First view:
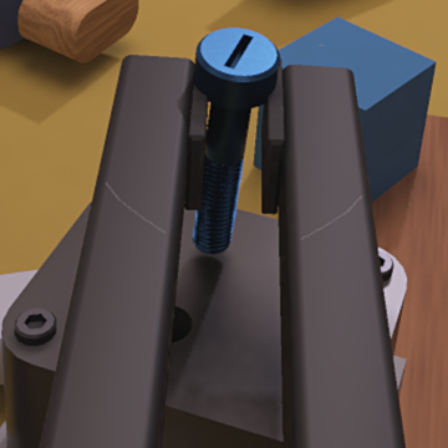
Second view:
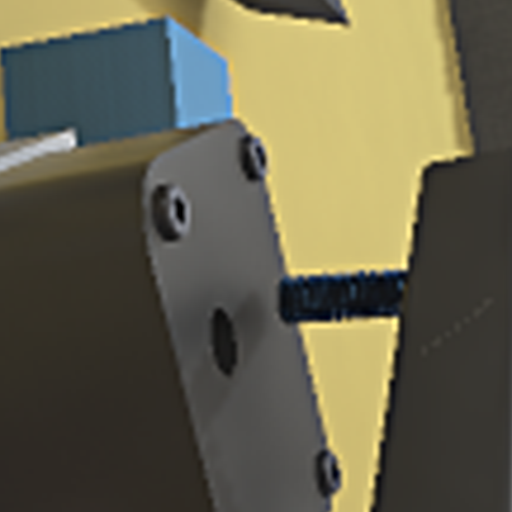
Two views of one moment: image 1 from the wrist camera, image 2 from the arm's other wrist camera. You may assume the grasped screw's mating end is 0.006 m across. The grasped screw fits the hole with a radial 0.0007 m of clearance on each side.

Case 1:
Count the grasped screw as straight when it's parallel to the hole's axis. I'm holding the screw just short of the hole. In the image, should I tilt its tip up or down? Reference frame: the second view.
Down
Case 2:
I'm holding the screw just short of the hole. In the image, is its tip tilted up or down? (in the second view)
Up
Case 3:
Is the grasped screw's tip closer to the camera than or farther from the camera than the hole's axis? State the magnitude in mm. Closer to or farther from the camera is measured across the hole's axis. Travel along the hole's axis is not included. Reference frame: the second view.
Farther, 15.8 mm
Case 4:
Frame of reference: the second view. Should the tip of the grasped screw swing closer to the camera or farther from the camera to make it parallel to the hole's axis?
Closer
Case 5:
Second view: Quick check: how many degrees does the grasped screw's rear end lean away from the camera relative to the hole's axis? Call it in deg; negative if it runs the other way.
-4
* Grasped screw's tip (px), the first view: (211, 240)
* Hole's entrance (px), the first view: (166, 323)
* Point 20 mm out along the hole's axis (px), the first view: (171, 212)
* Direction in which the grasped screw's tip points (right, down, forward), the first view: [-0.15, 0.81, 0.57]
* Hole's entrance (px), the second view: (224, 342)
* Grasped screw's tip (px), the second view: (285, 300)
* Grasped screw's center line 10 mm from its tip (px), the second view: (366, 295)
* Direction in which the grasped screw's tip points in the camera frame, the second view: [-0.99, 0.07, 0.13]
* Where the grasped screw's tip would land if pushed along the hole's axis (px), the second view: (265, 303)
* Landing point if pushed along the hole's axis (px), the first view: (210, 252)
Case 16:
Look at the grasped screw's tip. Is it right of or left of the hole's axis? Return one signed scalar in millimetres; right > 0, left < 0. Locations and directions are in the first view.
+6.0
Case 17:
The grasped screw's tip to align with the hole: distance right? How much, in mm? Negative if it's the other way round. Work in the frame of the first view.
-6.0
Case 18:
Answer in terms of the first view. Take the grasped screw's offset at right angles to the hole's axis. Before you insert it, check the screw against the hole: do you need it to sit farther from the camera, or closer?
Closer
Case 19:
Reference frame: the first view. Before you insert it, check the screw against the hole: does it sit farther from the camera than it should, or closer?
Farther
